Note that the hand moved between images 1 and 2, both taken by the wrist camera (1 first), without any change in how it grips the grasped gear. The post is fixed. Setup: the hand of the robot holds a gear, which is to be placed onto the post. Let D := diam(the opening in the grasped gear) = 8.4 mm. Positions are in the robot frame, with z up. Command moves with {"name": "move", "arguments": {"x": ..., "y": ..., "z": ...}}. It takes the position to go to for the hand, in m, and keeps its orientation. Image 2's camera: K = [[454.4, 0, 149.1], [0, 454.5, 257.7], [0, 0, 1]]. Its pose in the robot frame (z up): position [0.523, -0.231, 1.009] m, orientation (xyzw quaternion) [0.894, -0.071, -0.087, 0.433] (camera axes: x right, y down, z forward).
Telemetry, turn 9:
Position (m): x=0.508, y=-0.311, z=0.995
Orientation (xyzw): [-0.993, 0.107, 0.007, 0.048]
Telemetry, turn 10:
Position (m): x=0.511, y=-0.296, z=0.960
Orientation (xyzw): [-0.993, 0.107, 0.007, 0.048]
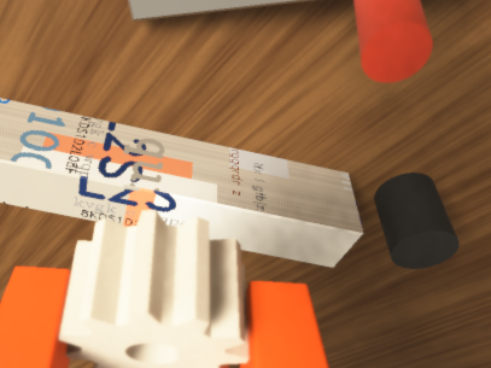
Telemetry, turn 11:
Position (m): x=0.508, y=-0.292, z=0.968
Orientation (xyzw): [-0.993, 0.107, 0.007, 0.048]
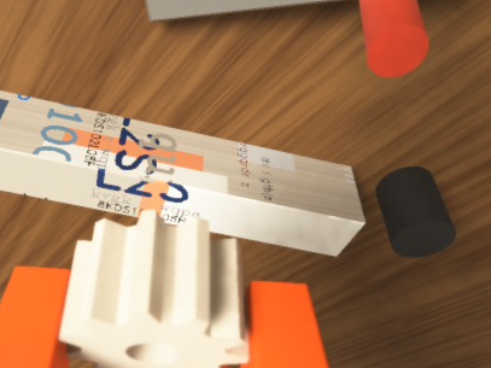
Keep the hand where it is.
{"name": "move", "arguments": {"x": 0.508, "y": -0.292, "z": 0.968}}

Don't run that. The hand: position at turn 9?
x=0.508, y=-0.311, z=0.995
